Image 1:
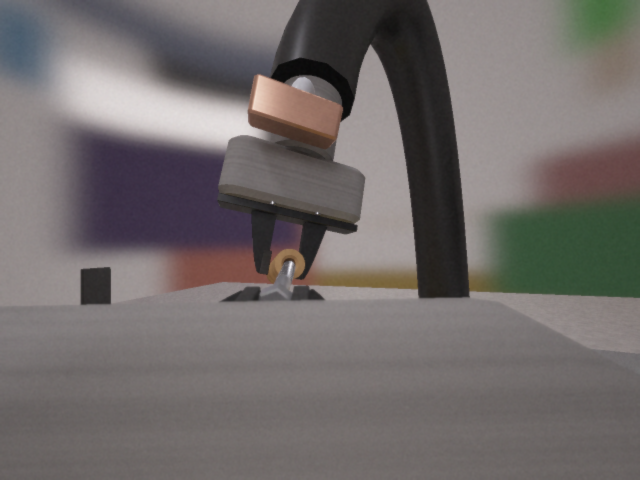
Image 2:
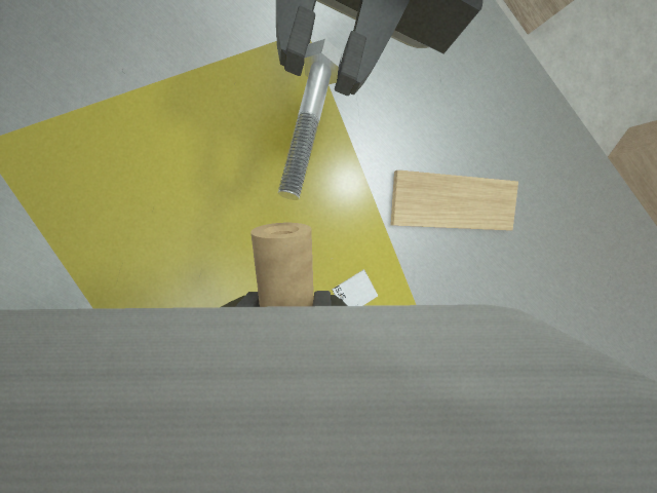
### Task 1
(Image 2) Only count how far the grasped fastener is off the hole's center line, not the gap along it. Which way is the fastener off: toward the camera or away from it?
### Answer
Away from the camera, 4 mm.
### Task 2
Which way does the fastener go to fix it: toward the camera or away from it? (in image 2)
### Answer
Toward the camera, 4 mm.
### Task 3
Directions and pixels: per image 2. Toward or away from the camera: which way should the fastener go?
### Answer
Toward the camera
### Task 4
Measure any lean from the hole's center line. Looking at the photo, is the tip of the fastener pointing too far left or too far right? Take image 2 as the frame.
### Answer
It's pointing too far left.
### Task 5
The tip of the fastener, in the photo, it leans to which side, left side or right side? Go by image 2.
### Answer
left
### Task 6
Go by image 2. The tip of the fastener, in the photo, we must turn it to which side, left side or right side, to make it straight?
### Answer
right
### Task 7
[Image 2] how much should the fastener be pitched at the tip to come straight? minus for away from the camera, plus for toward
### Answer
-25°
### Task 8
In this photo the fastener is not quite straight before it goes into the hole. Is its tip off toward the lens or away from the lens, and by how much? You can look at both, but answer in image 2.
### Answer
Toward the lens, 25°
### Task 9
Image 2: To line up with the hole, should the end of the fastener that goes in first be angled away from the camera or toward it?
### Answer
away
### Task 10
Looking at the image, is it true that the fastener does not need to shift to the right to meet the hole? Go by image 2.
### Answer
Yes
